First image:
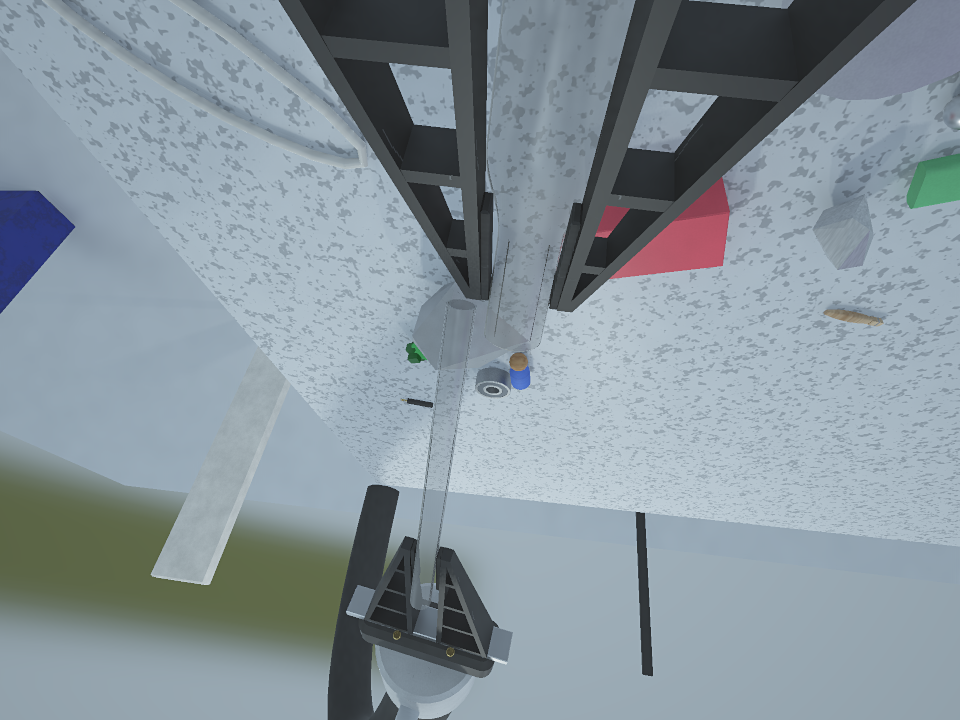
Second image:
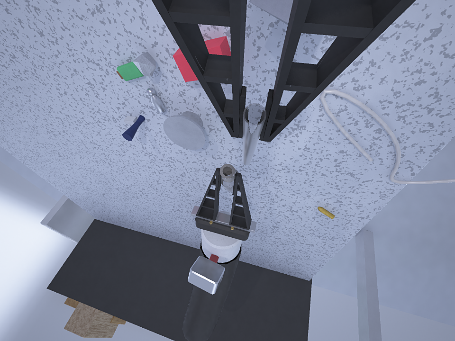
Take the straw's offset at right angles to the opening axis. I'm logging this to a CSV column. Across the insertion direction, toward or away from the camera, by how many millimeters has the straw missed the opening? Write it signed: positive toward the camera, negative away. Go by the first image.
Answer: -18.5
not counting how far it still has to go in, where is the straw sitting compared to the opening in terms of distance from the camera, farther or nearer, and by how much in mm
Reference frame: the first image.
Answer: farther, 18.5 mm
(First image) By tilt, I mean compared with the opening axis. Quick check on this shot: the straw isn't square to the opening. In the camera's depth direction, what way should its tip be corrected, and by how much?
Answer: Toward the camera, 5°
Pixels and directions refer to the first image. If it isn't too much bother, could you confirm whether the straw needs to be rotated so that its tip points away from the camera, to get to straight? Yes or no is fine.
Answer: No
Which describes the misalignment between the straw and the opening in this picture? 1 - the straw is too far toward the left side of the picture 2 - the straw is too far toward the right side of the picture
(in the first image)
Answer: 1
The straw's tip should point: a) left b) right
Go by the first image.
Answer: a
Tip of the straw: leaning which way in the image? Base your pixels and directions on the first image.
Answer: Right
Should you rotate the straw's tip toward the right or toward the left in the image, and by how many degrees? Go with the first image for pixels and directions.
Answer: Toward the left, 2°
